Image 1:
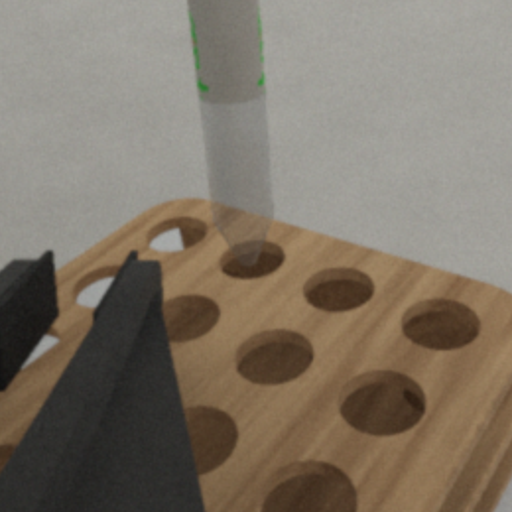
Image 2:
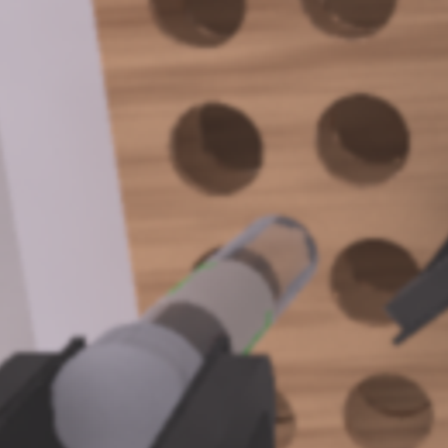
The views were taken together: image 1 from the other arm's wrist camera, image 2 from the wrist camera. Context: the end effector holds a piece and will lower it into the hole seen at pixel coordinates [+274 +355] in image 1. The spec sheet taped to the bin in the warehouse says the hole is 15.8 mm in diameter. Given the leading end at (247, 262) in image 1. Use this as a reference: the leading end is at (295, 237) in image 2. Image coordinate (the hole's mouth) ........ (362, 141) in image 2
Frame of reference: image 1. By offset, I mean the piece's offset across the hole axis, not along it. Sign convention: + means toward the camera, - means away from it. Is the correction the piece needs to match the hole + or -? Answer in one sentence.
The correction is +.
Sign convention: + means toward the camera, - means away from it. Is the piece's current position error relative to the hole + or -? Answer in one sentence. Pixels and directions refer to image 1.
The error is -.
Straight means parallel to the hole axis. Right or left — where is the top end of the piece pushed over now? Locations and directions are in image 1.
It is pushed over to the right.
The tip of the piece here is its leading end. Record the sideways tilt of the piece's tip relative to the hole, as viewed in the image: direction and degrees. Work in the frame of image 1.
Left, 3.0°
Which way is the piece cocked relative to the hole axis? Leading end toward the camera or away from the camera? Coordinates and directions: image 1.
Toward
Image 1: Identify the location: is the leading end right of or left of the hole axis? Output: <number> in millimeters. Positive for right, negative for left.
-2.3
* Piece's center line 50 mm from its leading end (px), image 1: (225, 18)
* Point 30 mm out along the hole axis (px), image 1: (255, 228)
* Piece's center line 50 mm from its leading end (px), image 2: (195, 336)
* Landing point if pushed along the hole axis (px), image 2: (308, 219)
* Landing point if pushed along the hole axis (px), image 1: (255, 307)
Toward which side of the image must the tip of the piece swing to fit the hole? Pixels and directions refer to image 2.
Left
